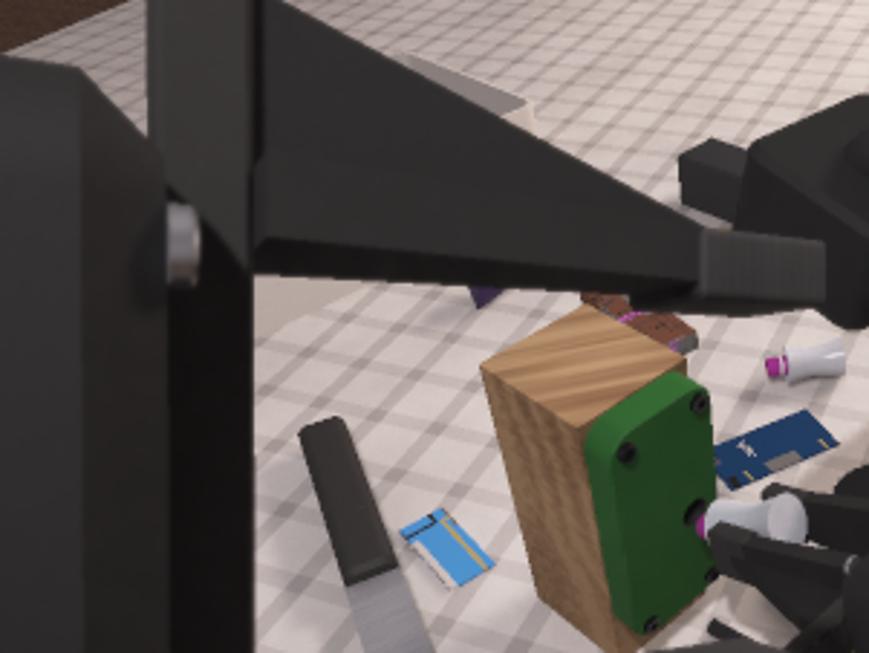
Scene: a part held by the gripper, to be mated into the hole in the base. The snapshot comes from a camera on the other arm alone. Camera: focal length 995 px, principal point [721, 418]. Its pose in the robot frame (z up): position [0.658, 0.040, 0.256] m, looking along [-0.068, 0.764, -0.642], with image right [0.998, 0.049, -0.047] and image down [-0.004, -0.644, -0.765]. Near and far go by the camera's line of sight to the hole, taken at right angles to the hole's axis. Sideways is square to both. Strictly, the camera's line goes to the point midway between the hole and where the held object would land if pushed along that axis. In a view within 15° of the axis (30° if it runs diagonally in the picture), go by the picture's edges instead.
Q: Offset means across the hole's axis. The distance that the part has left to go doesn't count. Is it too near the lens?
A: No
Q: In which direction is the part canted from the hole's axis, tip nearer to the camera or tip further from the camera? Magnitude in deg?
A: Further, 20 degrees
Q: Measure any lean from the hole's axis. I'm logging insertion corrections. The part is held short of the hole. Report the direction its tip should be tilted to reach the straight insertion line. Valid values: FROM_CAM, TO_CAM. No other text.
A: TO_CAM
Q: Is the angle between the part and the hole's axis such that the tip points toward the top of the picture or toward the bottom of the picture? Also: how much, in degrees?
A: Down, 25 degrees
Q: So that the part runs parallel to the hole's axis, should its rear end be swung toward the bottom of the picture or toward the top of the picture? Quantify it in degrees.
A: Down, 25 degrees
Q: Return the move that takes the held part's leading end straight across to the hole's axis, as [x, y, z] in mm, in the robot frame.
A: [-0.2, -0.3, 4.3]
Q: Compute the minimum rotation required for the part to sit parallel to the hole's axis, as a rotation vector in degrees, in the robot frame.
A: [19, 22, -11]
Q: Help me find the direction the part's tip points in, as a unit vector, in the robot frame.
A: [-0.77, 0.42, -0.49]
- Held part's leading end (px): [704, 527]
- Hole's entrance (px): [694, 512]
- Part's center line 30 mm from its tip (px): [784, 523]
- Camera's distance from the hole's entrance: 28.6 cm
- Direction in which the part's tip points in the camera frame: [-0.72, 0.11, 0.68]
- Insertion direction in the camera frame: [-0.73, -0.41, 0.55]
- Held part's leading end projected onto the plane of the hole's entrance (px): [696, 522]
